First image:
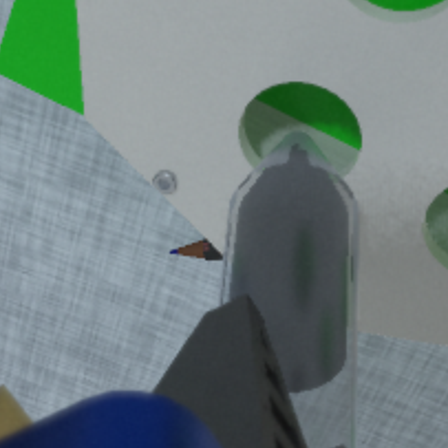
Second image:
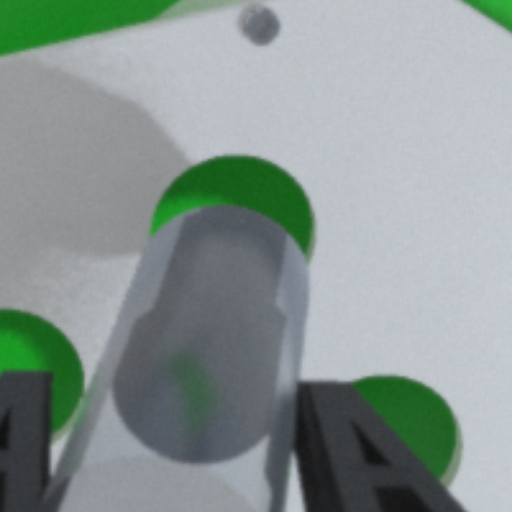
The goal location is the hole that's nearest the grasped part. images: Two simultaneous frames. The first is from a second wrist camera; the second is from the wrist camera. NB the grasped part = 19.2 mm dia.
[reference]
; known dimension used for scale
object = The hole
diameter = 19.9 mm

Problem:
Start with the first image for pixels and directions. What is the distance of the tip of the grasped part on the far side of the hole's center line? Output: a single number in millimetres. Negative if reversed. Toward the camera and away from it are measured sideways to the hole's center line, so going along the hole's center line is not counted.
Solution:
-0.1
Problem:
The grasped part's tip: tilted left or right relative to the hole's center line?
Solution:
Left
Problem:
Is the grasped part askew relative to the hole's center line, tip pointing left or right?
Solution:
Left
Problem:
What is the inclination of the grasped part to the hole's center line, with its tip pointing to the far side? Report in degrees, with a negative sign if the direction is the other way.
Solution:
-3
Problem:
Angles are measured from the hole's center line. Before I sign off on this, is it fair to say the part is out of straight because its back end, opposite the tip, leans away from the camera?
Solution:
Yes
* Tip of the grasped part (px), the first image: [297, 143]
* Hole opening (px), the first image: [299, 138]
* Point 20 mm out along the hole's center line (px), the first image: [272, 207]
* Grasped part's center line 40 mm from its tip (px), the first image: [286, 322]
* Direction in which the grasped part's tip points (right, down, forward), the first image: [0.15, -0.73, 0.66]
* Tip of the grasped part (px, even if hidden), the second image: [234, 239]
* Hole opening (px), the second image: [232, 235]
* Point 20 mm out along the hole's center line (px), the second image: [250, 278]
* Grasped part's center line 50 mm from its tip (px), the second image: [191, 405]
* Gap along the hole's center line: 1.8 mm
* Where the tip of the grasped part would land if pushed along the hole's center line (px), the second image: [232, 236]
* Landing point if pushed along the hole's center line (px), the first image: [299, 137]
